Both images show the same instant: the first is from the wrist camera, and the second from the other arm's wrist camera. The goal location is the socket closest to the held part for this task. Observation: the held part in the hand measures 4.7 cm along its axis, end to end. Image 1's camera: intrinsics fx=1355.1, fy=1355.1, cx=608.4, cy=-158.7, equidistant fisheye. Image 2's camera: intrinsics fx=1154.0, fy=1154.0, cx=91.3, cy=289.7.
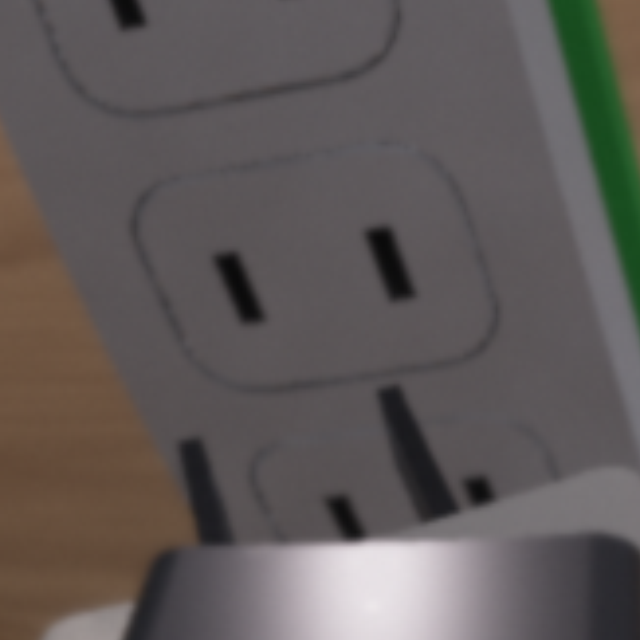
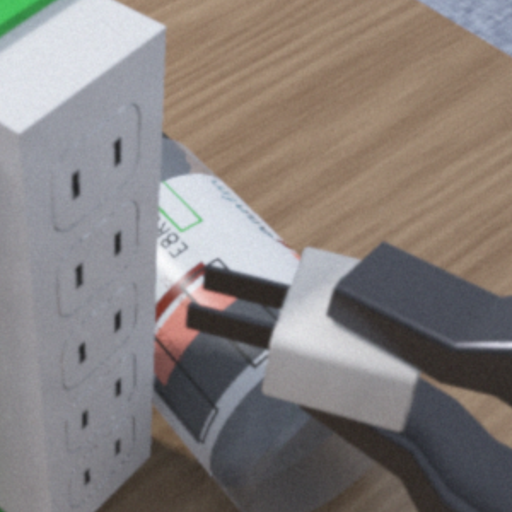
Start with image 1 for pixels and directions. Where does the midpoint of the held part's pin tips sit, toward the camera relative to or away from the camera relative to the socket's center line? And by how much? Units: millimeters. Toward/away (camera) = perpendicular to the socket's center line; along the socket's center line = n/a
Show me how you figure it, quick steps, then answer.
Image 1: tip at (298,448), socket at (313,277)
Image 2: tip at (195,295), socket at (98,259)
Let g be the gap along the axis, d the offset away from image 1's camera, and s the offset to the right in image 1
s ≈ 2.0 mm
In image 1 it looks 10.9 mm out along the axis: 0.6 g + 0.8 d - 0.01 s = 10.9
In image 2 it looks 21.0 mm out along the axis: 0.89 g + 0.19 d + 0.41 s = 21.0
Solving: g = 23.5 mm, d = -4.0 mm
=> toward, 4.0 mm
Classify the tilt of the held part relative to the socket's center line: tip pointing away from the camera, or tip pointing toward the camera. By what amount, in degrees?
away, 11°
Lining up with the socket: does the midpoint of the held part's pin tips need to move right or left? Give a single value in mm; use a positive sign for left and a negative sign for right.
+2.0
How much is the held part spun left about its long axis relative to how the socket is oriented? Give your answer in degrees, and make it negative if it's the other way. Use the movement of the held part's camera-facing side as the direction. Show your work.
Across its tip, its midline runs from (190,476) to (406,418)
Matched to the socket, that would run from (194,486) to (403,408)
So it's rolled about 7° right
=> -7
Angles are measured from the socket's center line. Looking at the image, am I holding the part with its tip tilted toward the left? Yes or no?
Yes
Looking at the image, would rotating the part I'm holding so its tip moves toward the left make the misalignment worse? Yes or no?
Yes
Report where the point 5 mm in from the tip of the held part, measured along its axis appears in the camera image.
(315,496)
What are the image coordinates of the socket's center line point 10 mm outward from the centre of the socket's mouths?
(291,355)
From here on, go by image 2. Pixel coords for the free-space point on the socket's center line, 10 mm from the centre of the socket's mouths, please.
(133,281)
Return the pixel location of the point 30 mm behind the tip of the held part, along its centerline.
(336,332)
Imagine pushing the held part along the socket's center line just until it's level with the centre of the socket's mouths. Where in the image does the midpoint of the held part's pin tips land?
(110,242)
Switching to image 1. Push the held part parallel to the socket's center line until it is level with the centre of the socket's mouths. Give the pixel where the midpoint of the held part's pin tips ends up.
(349,243)
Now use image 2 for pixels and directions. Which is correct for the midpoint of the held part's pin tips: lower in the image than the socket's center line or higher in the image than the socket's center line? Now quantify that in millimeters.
higher, 4.6 mm
